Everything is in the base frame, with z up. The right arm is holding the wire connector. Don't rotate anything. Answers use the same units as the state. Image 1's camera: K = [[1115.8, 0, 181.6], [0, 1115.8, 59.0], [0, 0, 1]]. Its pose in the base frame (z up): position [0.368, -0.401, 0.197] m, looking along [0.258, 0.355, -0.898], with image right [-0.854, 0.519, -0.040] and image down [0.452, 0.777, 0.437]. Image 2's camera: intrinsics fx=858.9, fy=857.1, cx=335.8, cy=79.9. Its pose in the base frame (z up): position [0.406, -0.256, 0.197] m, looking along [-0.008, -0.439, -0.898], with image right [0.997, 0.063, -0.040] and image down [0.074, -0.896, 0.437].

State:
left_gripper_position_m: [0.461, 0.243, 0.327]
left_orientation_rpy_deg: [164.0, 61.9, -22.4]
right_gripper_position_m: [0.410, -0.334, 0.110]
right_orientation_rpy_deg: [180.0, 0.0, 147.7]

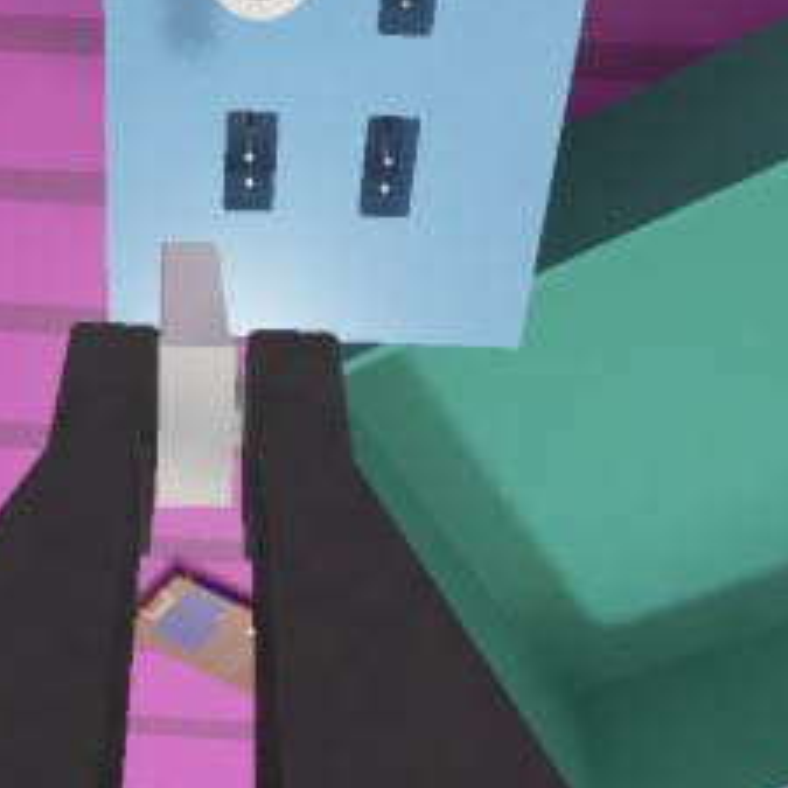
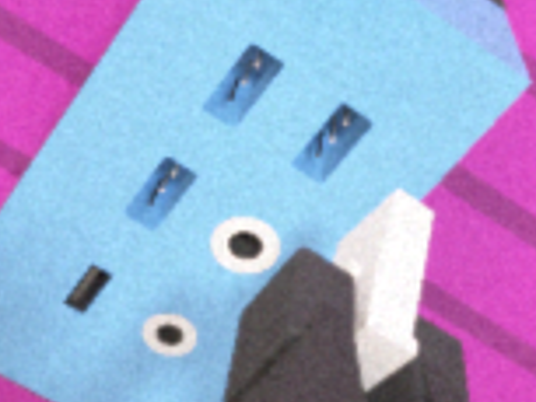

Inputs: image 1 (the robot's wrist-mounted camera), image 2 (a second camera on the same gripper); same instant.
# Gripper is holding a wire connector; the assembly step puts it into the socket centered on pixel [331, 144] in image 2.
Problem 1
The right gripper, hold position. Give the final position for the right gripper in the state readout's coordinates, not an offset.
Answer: [0.410, -0.334, 0.110]
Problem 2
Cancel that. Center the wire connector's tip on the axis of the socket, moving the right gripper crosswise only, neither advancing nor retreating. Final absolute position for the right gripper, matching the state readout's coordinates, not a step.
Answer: [0.401, -0.334, 0.110]
